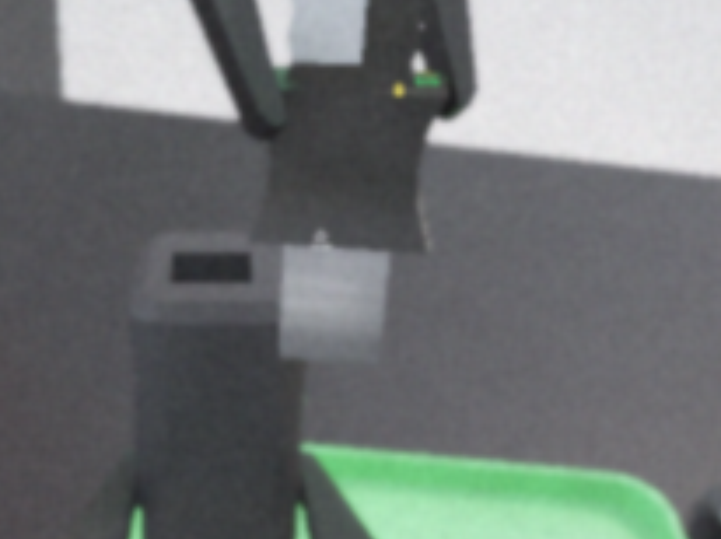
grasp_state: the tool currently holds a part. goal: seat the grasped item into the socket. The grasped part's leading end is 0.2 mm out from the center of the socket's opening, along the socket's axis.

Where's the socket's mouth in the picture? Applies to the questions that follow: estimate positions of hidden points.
(211, 267)
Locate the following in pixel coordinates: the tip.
(331, 341)
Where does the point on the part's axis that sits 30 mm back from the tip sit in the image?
(350, 88)
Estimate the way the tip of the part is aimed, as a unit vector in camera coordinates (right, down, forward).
[-0.01, 0.86, 0.51]
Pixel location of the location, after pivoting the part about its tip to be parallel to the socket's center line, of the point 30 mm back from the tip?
(347, 88)
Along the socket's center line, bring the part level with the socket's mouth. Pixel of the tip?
(331, 343)
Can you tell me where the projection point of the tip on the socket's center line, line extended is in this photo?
(211, 266)
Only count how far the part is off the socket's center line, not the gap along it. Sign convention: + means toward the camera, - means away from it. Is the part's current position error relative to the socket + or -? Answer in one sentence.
The error is +.
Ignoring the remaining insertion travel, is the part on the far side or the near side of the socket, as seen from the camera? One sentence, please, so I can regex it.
It is on the near side.
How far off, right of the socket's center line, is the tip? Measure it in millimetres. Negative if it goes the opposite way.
+16
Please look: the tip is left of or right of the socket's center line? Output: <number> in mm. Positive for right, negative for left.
+16
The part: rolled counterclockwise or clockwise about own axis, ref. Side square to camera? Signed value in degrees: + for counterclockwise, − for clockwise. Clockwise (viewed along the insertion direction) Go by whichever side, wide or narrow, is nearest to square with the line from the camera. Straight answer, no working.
-2
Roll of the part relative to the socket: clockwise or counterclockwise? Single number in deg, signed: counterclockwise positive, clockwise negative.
-10
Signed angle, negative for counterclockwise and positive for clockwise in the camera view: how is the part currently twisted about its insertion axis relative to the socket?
10°
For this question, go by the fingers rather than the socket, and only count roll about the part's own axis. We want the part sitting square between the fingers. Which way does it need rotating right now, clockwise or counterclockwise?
It needs rotating counterclockwise, by 32°.
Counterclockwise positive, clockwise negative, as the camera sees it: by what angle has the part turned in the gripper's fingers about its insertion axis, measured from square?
-32°
